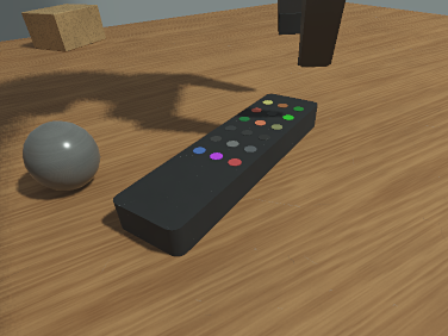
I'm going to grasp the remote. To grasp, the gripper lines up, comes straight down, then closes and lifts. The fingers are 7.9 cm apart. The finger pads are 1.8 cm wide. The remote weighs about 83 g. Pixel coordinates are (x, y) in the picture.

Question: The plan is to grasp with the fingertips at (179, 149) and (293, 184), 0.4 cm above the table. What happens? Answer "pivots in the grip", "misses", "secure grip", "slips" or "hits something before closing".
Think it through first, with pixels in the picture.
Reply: Way in: clear.
The fingers overlap it by 1.2 cm from their tips.
Width at the pads: 4.0 cm
Once gripped, the pads press on it head-on.
Weight: about 83 g
Center of mass: (236, 153), 0.7 cm horizontally from the middle of where it's gripped
The pads can hold that.
Answer: secure grip
